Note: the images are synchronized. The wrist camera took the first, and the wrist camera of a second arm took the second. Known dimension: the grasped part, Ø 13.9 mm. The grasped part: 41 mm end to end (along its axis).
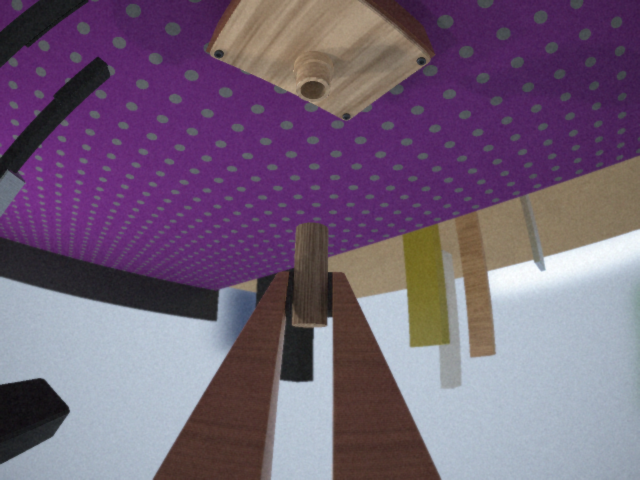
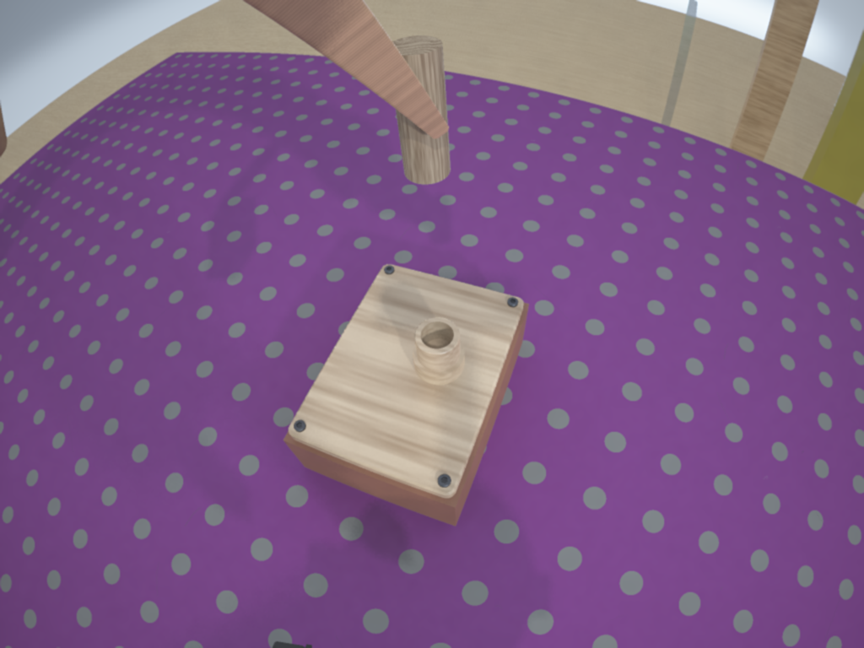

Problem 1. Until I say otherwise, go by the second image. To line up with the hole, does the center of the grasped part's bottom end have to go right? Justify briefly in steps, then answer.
Tip at (427, 170), hole at (437, 334)
Gap along the axis ≈ 84.6 mm
Pushed straight in, it lands at (438, 333)
Its miss has a component of 1.7 px right
Scale that way ≈ 2.32 px/mm
Offset = 1.7 / 2.32 = 0.7 mm
=> No

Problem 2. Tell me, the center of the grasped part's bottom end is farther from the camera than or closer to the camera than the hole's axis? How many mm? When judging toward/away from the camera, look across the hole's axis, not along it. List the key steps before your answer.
The second image: tip at (427, 170), hole at (437, 334)
The first image: tip at (312, 229), hole at (313, 90)
Let g be the gap along the axis, d the offset away from the second image's camera, and s the offset to the right in the second image
s ≈ 0.7 mm
In the second image it looks 49.4 mm out along the axis: 0.58 g + 0.82 d = 49.4
In the first image it looks 0.6 mm across the axis (right is positive): 0.98 d - 0.2 s = 0.6
Solving: g = 84.1 mm, d = 0.8 mm
=> Farther, 0.8 mm
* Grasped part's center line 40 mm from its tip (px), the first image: (309, 323)
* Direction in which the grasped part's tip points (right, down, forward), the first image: [0.01, -0.93, 0.37]
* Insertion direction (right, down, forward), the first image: [0.00, -0.94, 0.35]
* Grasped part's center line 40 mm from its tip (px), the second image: (415, 48)
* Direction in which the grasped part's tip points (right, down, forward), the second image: [0.08, 0.57, 0.81]
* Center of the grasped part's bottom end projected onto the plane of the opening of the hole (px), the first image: (314, 91)
